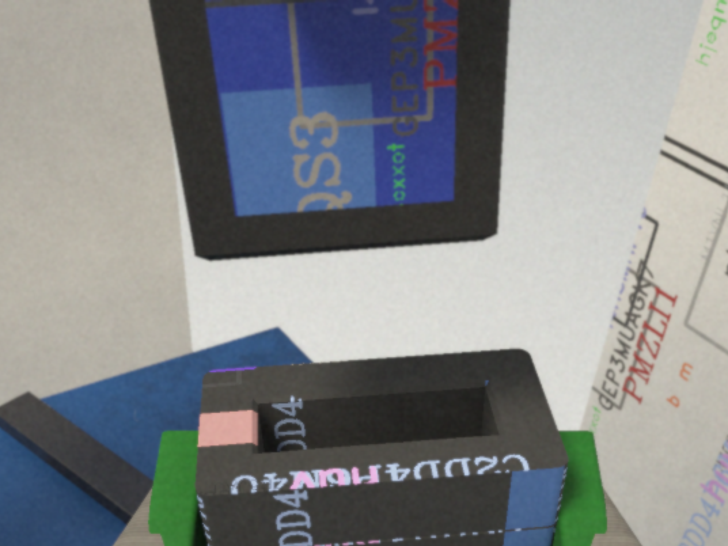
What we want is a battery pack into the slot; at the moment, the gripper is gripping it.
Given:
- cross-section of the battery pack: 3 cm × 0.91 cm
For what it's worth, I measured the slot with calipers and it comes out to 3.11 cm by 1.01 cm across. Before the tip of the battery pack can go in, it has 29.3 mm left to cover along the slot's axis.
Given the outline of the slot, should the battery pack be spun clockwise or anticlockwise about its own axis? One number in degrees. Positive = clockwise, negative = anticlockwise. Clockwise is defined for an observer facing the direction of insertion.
0

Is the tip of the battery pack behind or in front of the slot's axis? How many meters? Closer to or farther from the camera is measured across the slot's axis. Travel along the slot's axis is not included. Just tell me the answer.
0.006 m in front

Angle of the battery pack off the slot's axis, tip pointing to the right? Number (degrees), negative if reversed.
1

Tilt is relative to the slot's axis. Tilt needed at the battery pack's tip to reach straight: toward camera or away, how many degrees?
Away, 4°

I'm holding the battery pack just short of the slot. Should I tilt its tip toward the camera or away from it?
Away from the camera.

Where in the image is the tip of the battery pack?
[345, 236]

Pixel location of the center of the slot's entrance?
[375, 415]

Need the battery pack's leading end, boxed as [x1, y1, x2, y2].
[209, 213, 483, 261]

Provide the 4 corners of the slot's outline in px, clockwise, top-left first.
[256, 400], [485, 383], [499, 431], [256, 450]

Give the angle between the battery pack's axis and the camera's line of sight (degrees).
65

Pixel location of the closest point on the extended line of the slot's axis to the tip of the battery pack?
[370, 207]

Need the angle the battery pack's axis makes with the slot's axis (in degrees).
4
